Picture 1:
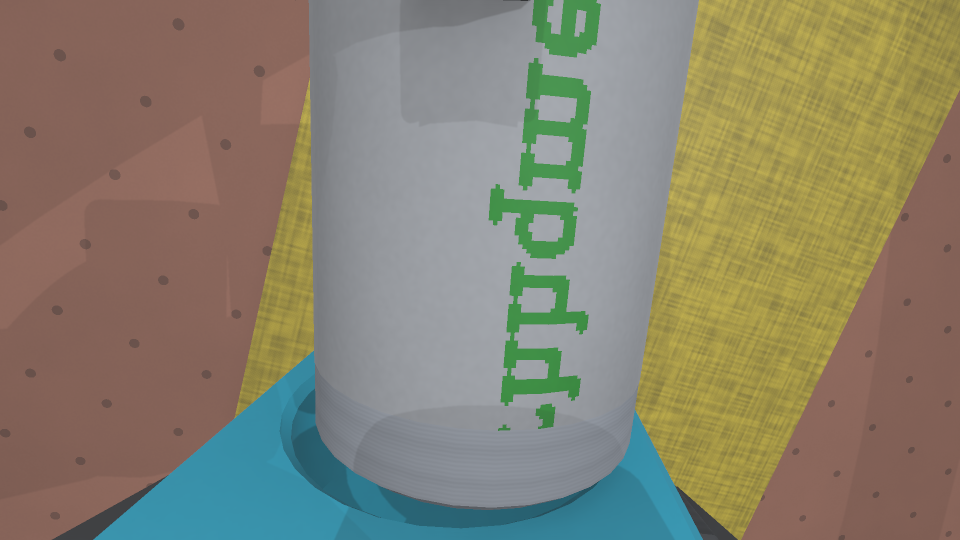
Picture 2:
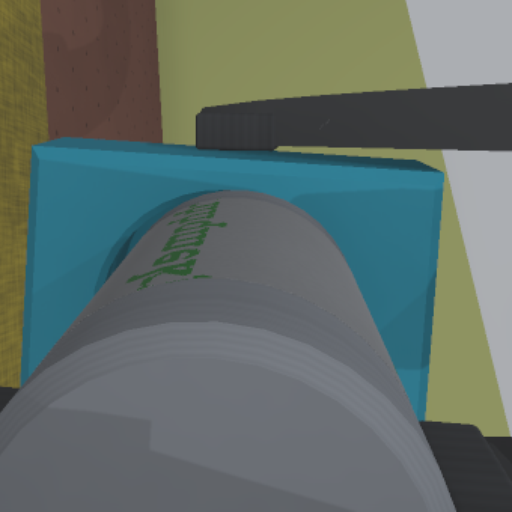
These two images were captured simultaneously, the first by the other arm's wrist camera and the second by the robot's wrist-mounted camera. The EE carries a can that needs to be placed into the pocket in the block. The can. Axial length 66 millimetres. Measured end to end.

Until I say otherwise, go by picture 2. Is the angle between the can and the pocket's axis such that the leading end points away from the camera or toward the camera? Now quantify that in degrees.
0°
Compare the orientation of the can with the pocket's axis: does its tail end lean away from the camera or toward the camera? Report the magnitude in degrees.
0°
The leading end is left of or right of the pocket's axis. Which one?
right
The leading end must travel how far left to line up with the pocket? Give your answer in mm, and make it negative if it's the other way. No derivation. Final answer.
2.7
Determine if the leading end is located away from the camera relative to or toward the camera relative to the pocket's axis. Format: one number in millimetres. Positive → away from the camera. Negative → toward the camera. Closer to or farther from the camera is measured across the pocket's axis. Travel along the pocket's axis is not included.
-3.3
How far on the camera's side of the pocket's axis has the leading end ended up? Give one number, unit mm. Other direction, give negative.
3.3
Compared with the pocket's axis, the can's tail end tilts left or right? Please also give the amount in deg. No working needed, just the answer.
left, 1°
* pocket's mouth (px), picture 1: (452, 401)
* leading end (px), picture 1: (472, 411)
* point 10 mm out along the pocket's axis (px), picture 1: (456, 337)
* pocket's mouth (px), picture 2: (220, 318)
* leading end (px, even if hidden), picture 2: (237, 303)
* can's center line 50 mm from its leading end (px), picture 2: (215, 474)
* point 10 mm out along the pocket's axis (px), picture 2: (217, 341)
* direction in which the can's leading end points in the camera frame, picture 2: [0.04, -0.05, 1.00]
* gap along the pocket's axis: 0.5 mm
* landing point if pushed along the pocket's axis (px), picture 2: (238, 302)
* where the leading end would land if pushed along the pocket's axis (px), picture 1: (472, 414)
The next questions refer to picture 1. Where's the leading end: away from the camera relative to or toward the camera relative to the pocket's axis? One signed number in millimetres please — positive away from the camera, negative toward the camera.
-3.1
